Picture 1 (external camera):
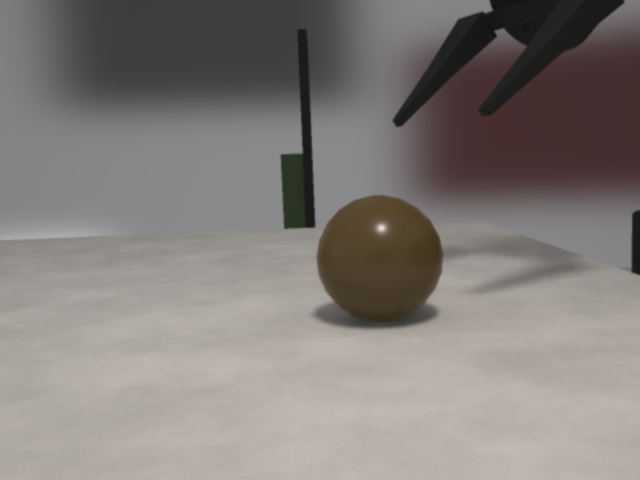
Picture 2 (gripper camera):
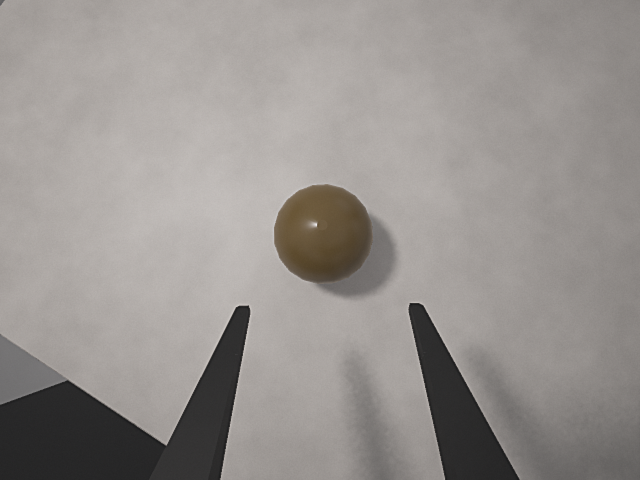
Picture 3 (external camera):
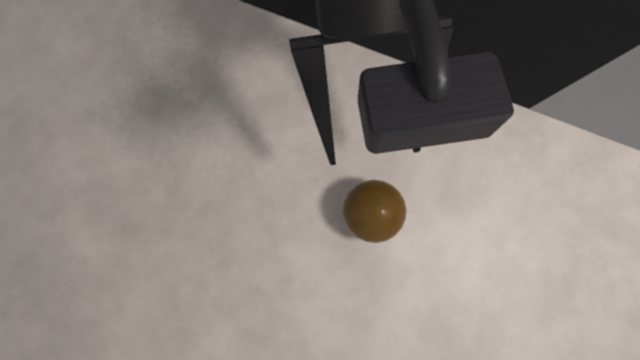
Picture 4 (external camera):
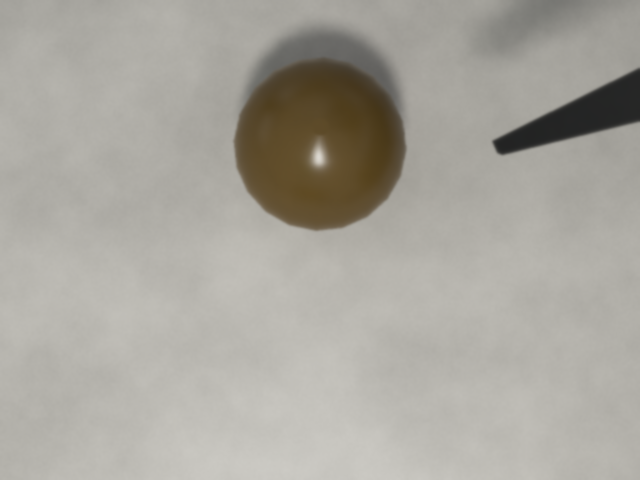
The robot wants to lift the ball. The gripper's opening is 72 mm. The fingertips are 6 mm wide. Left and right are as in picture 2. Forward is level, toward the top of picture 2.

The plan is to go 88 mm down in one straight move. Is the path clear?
Yes
